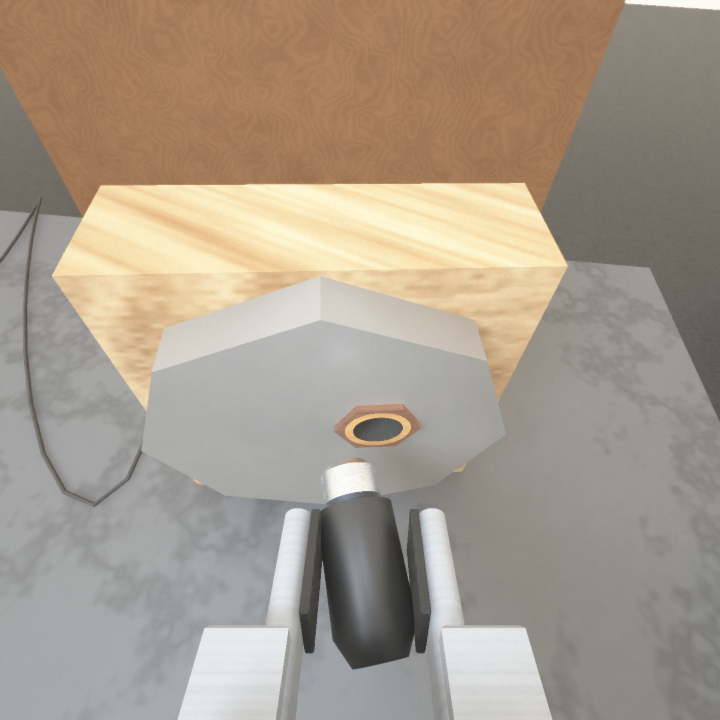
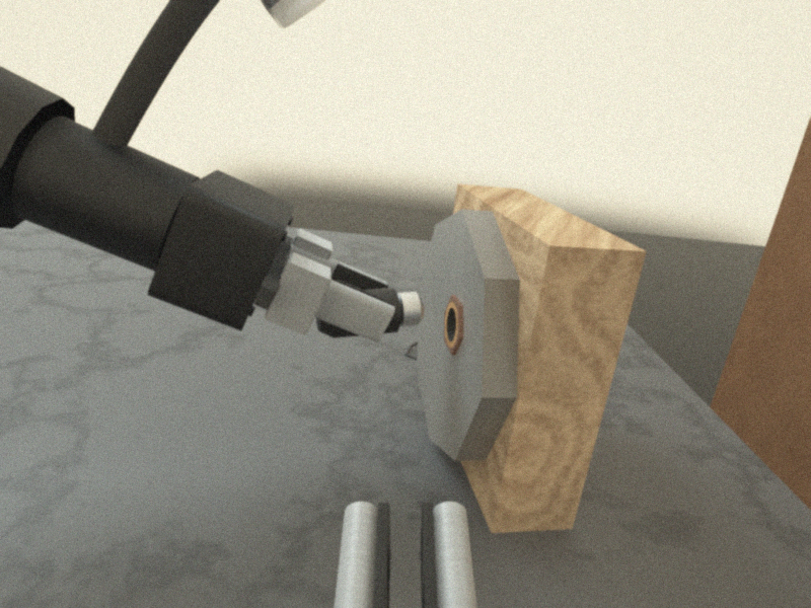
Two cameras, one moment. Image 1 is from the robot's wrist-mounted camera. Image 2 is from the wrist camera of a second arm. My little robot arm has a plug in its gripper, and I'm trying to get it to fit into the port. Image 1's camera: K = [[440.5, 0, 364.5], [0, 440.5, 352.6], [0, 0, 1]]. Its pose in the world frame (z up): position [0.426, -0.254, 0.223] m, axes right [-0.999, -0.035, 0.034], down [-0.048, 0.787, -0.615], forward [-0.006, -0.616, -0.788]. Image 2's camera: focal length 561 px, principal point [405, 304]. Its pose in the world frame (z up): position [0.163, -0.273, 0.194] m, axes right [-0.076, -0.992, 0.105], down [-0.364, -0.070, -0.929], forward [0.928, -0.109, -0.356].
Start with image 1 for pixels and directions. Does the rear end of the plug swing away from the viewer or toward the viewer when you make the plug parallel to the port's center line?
toward
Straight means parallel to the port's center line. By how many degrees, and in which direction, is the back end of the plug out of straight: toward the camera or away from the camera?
4°, away from the camera
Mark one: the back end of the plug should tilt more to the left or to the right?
left
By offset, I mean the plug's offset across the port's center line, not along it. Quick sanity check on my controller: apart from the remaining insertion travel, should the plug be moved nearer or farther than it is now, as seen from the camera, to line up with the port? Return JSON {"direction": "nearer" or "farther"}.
{"direction": "farther"}
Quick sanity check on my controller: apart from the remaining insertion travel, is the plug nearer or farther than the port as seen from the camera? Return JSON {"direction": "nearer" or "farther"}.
{"direction": "nearer"}
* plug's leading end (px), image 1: [347, 465]
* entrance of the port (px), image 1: [377, 430]
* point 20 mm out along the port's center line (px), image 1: [383, 485]
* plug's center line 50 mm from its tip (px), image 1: [378, 650]
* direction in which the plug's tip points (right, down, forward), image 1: [-0.19, -0.82, 0.55]
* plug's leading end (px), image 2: [420, 308]
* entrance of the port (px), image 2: [451, 324]
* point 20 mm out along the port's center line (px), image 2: [412, 323]
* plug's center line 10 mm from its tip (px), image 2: [401, 309]
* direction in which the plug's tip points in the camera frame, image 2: [0.95, -0.07, 0.29]
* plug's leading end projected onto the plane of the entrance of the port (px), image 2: [446, 309]
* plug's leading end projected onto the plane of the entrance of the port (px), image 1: [345, 426]
